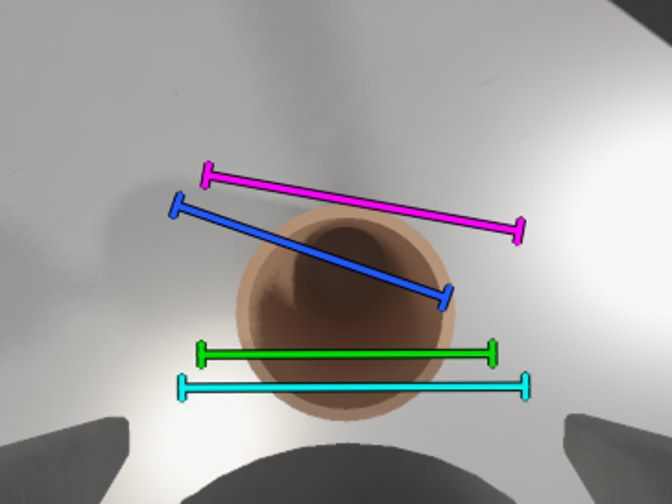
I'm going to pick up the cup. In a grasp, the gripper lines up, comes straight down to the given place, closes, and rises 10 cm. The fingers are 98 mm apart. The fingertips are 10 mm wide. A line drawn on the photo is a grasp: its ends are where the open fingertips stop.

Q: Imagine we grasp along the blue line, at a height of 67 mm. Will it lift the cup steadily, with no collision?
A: Yes
